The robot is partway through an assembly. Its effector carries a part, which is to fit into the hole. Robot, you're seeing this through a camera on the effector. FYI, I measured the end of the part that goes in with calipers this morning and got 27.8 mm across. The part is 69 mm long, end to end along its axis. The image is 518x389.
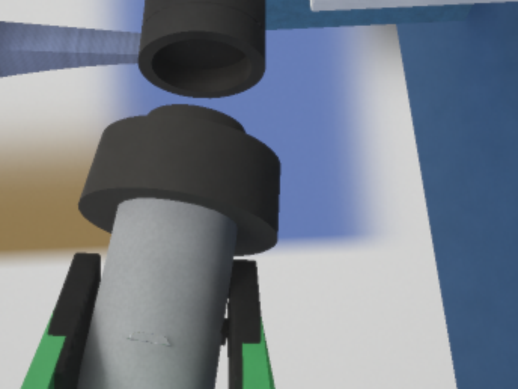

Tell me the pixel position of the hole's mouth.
(201,67)

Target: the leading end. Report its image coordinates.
(196,127)

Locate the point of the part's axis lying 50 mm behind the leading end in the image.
(158,328)

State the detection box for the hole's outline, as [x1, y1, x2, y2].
[151, 39, 251, 92]

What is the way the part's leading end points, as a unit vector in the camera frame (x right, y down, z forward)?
[0.15, -0.83, 0.54]

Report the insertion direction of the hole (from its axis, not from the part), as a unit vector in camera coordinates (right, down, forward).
[0.03, -0.82, 0.58]

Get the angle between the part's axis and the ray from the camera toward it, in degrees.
66°

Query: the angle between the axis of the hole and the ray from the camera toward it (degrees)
58°

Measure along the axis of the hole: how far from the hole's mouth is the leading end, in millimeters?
21 mm

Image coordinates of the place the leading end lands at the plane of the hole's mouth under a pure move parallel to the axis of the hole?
(200,60)

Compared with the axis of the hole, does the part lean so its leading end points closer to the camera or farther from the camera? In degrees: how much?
closer, 3°

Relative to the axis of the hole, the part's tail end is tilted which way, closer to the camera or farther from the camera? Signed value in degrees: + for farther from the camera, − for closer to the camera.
3

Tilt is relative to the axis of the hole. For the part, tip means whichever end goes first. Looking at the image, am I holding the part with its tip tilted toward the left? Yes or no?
No

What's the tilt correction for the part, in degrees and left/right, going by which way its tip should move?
7° left

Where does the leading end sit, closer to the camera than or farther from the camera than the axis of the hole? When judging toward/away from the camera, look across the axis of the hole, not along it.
closer

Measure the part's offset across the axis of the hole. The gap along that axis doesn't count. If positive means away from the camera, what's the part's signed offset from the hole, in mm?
-3 mm
